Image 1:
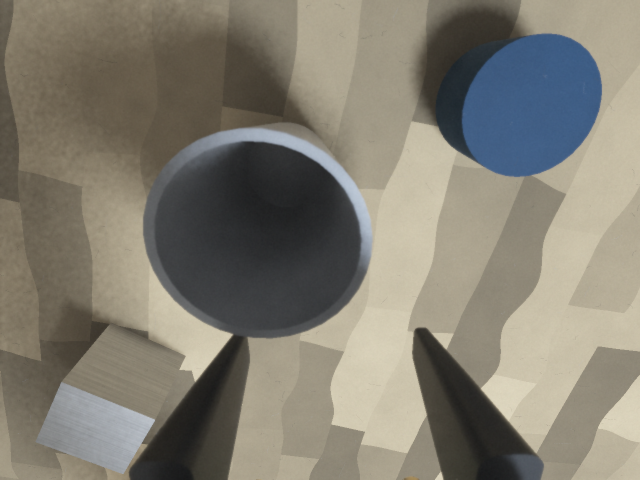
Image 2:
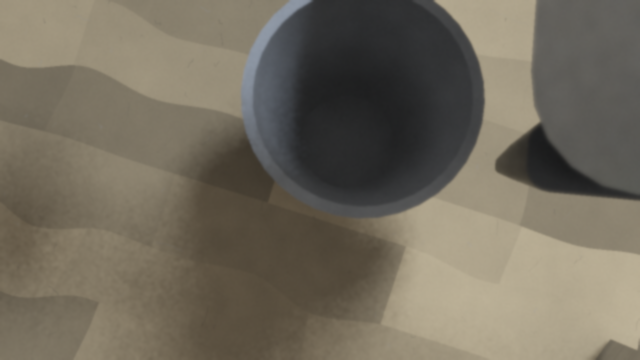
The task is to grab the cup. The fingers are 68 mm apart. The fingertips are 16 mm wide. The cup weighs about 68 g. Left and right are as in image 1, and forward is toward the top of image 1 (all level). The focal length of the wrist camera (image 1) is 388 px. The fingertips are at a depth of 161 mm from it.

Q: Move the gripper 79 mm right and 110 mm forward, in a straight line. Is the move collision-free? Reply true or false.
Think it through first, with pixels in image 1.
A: Path of the gripper's tip: [330, 344] to [598, 50]
Height above the table: 88 mm to 88 mm
After 10 mm, a finger hits the cup at [246, 334].
Answer: false

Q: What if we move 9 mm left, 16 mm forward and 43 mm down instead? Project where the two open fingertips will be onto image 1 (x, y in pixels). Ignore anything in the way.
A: [244, 265] and [380, 261]

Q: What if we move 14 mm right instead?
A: [281, 346] and [445, 342]

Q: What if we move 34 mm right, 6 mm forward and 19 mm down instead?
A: [329, 309] and [480, 305]
